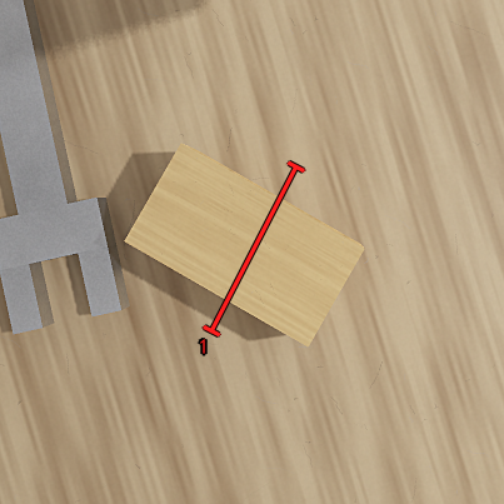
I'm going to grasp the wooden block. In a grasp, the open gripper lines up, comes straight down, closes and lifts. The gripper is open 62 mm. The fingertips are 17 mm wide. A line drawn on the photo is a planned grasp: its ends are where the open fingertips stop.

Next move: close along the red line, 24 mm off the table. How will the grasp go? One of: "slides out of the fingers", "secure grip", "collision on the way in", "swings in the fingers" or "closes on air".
secure grip
